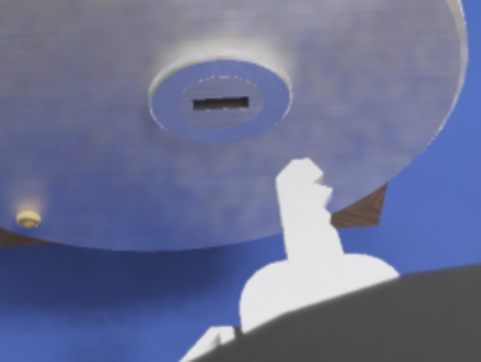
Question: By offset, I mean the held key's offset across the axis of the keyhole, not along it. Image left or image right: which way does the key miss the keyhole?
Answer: Image right

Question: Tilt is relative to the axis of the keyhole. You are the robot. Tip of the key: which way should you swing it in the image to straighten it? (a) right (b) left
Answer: a

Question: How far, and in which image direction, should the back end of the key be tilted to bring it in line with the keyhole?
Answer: 3° to the left

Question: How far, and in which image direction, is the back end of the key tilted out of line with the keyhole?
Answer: 3° to the right

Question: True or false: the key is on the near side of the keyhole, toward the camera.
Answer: True
